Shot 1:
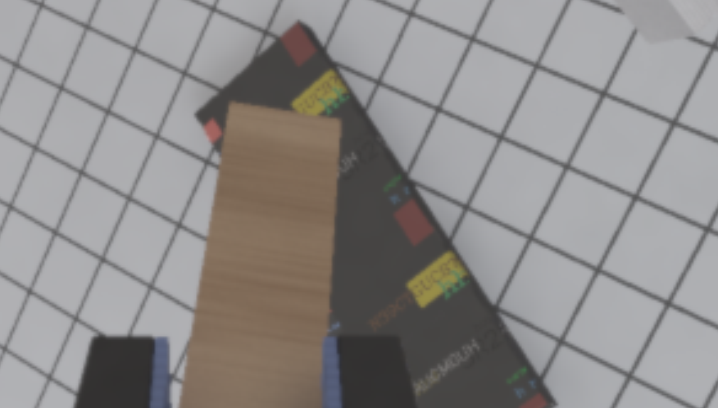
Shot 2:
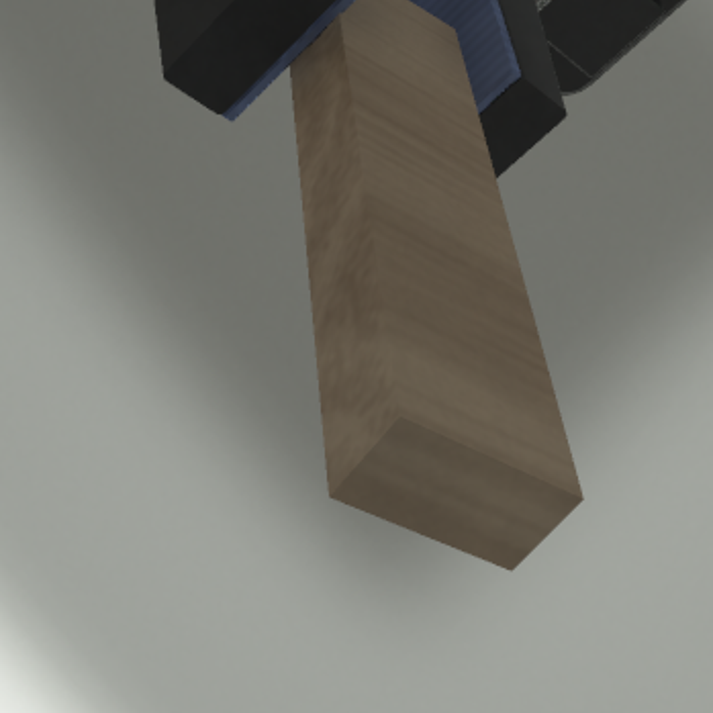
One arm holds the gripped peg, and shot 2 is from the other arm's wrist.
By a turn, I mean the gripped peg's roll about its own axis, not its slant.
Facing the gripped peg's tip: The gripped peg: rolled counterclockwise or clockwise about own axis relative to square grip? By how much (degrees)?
counterclockwise, 7.5°

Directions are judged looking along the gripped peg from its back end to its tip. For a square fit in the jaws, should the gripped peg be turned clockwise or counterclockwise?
counterclockwise

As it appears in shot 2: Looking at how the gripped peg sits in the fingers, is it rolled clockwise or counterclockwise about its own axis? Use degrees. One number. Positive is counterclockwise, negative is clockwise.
+7.5
